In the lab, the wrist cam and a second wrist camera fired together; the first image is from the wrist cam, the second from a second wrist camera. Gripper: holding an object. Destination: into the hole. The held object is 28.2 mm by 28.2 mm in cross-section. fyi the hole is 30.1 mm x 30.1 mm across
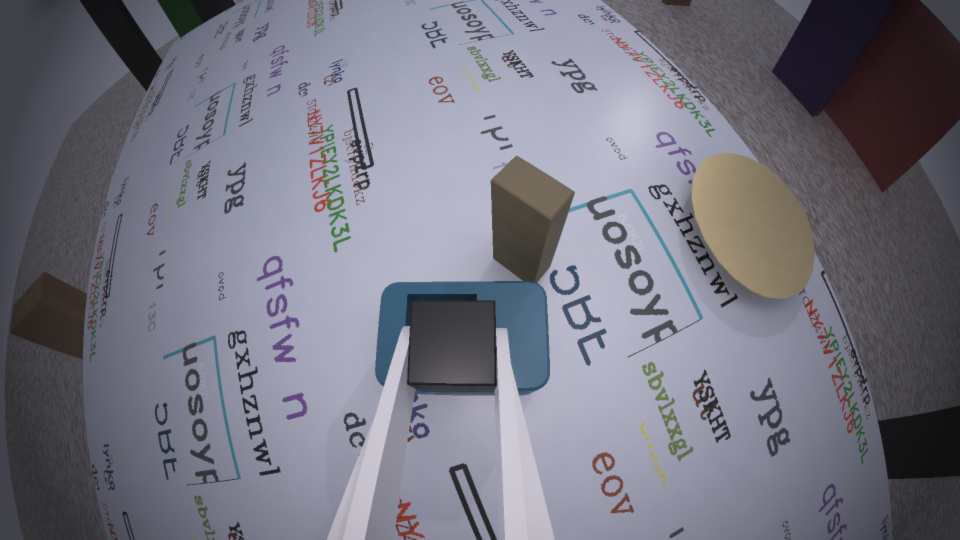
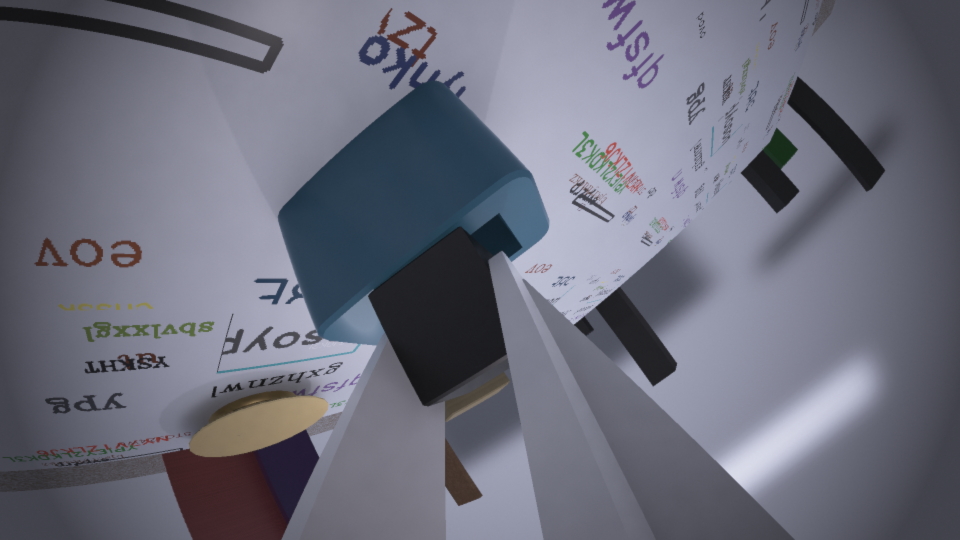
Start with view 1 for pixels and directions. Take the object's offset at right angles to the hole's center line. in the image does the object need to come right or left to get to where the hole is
left

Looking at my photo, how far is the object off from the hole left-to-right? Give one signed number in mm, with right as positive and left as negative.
+7.7 mm

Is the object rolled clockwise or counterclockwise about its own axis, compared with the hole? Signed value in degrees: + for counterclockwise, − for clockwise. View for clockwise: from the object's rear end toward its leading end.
1

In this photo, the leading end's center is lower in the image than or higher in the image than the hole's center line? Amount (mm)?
lower, 12.4 mm

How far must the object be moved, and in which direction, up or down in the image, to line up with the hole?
12.4 mm up

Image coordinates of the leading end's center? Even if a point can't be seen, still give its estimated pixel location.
(457, 357)

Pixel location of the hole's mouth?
(440, 328)

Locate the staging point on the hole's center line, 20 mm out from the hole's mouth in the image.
(431, 316)

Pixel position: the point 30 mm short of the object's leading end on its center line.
(452, 342)

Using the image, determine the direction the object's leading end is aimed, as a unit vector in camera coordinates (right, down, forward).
[-0.01, 0.41, 0.91]

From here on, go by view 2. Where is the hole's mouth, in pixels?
(471, 263)

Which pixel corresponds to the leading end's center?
(435, 272)

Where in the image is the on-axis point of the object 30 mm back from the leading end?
(493, 370)

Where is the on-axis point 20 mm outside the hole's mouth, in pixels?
(509, 318)

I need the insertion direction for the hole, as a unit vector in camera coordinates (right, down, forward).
[-0.53, -0.76, 0.37]

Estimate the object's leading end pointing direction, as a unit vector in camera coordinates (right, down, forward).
[-0.51, -0.80, 0.33]

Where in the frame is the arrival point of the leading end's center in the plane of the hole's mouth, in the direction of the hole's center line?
(433, 269)

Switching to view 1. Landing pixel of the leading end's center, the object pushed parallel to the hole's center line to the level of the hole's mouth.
(458, 358)
